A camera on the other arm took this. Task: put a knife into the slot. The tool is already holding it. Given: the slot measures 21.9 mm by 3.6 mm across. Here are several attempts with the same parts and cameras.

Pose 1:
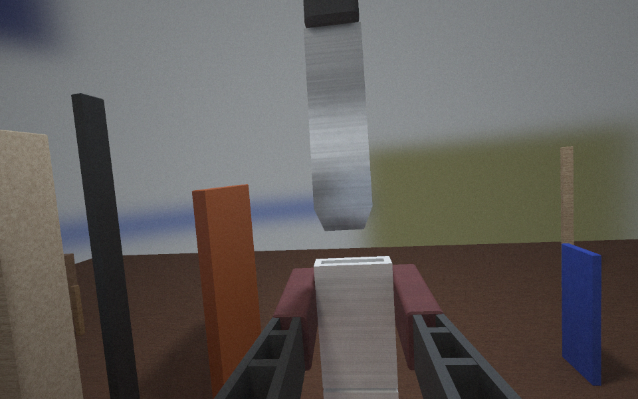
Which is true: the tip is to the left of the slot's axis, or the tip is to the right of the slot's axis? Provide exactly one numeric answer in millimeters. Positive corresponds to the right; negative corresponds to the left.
-2
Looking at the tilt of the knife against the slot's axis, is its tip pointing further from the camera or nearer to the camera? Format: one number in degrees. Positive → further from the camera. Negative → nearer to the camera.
-8.3
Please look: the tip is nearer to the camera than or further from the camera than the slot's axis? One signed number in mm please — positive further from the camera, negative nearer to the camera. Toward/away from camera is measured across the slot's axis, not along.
2
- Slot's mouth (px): [352, 261]
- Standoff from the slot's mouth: 11 mm

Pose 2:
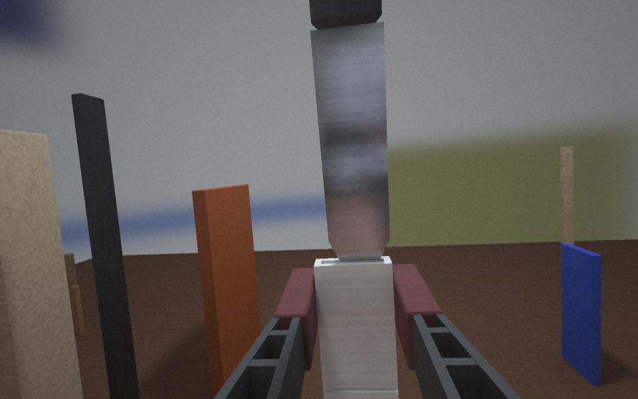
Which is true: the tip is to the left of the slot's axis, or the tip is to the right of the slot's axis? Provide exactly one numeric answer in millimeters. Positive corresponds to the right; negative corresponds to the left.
3
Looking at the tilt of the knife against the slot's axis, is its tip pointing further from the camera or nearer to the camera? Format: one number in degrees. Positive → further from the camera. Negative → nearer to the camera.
10.4
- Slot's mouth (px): [352, 261]
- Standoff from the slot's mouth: 0 mm

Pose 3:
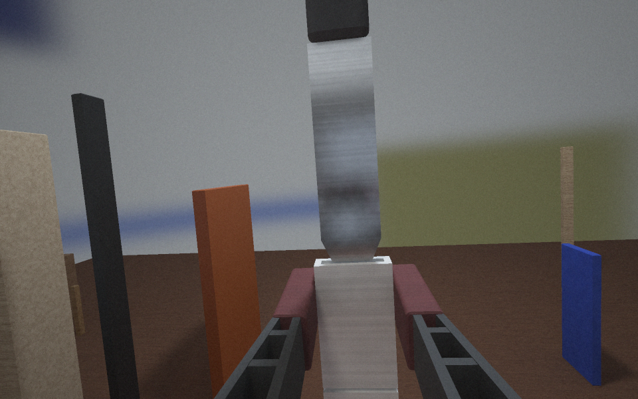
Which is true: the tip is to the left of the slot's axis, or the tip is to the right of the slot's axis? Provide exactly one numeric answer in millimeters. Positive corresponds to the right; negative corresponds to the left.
0
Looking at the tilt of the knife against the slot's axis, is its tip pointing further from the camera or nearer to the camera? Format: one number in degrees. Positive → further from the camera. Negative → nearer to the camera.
0.0
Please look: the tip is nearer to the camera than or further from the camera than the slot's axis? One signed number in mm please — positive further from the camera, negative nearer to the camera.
0
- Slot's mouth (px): [352, 261]
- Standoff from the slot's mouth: 0 mm

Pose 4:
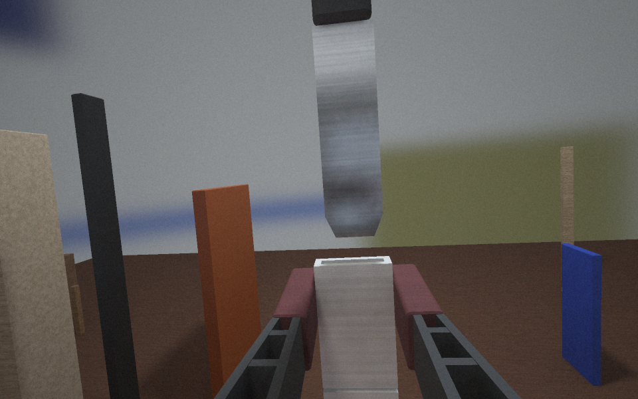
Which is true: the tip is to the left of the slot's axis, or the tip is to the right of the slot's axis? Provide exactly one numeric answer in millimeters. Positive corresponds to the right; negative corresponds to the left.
2
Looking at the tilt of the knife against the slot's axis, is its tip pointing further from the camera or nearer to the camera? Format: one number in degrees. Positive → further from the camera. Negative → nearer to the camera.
0.0
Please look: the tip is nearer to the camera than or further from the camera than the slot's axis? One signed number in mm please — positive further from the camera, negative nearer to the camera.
5
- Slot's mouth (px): [352, 261]
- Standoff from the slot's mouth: 7 mm

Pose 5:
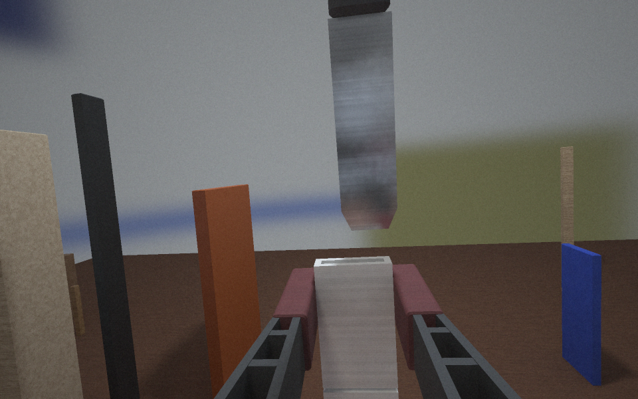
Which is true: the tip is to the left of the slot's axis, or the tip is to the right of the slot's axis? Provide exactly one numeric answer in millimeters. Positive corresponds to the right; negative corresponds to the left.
7
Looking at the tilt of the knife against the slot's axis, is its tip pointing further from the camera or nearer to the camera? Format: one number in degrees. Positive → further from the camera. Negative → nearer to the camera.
7.1
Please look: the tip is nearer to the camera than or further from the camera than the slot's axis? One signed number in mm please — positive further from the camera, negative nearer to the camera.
11
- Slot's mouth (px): [352, 261]
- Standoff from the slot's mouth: 9 mm

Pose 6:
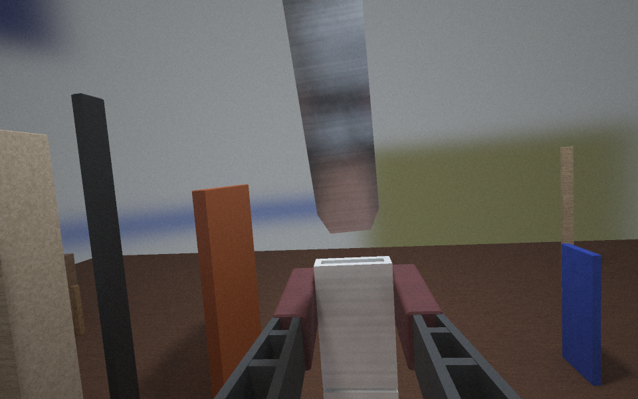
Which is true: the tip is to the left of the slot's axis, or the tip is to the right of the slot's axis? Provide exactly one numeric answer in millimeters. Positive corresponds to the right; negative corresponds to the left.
0
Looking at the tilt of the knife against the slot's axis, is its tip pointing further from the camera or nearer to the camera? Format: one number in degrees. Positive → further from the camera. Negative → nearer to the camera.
16.3
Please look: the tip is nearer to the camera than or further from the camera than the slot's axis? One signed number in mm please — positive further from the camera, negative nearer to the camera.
0
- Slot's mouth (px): [352, 261]
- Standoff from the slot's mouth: 11 mm

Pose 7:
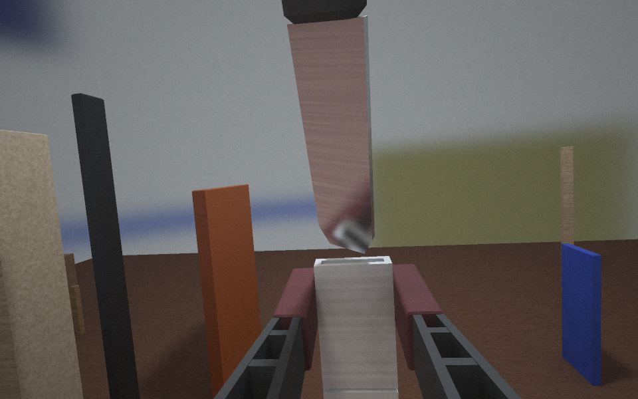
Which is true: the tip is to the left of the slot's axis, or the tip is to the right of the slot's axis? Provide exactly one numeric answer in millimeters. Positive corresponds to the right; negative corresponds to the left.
-1
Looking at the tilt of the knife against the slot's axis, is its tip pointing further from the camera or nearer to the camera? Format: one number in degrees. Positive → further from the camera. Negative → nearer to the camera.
27.8
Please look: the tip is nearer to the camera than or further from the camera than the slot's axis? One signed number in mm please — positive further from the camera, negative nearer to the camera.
5
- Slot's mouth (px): [352, 261]
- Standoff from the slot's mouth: 3 mm

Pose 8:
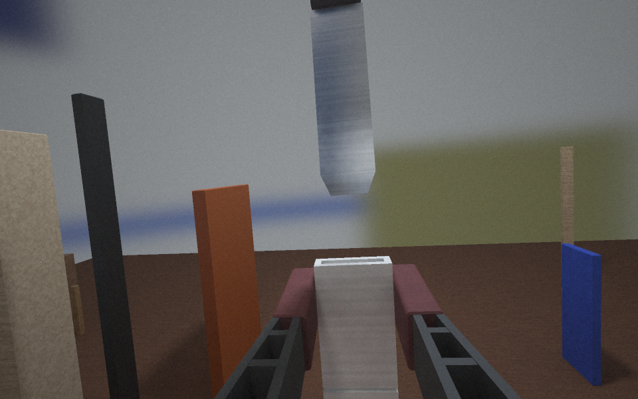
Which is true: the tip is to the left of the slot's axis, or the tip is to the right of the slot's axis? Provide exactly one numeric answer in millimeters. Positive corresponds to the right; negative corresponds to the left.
0
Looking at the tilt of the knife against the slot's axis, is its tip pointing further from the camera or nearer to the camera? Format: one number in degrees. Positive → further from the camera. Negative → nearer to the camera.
-10.4
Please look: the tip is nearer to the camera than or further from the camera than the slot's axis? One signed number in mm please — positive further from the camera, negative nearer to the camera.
11
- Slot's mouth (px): [352, 261]
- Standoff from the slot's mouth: 22 mm
